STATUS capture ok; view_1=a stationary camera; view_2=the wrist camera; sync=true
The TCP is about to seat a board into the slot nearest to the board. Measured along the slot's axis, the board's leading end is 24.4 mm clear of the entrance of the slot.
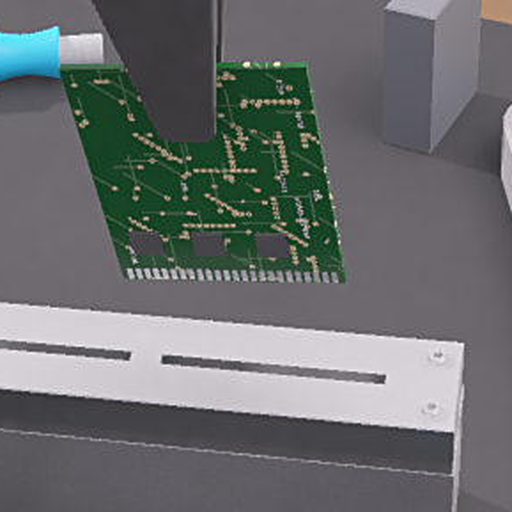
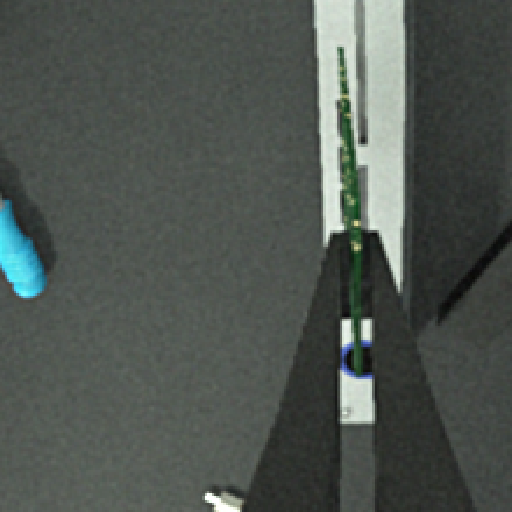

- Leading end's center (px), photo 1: (233,278)
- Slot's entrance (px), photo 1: (272,369)
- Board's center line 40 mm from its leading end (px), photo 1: (204,158)
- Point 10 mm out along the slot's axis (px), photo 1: (270,339)
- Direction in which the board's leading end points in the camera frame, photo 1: [0.21, 0.63, 0.75]
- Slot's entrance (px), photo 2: (361,68)
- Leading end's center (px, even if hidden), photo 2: (343,128)
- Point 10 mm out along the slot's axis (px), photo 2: (360,81)
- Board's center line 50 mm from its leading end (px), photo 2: (353,242)
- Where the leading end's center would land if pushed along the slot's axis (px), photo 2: (347,94)
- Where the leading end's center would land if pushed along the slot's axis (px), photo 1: (238,351)
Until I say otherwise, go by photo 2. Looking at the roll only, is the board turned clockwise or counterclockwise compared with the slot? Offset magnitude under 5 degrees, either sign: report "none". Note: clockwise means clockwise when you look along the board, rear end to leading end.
none
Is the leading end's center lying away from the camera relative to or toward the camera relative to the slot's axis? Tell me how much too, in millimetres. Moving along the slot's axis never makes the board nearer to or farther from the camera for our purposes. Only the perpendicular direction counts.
Away, 8.8 mm
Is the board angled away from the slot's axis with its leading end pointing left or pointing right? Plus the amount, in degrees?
Left, 6.3 degrees
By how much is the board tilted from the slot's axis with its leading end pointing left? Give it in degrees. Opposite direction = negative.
6.3
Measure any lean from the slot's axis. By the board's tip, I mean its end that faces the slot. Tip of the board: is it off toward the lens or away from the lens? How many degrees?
Toward the lens, 4.6°
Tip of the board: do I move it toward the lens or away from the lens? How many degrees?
Away from the lens, 4.6°
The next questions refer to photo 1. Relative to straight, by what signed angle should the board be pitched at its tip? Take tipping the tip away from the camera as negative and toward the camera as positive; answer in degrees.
+4.6°
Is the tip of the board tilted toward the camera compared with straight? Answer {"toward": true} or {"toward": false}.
{"toward": false}
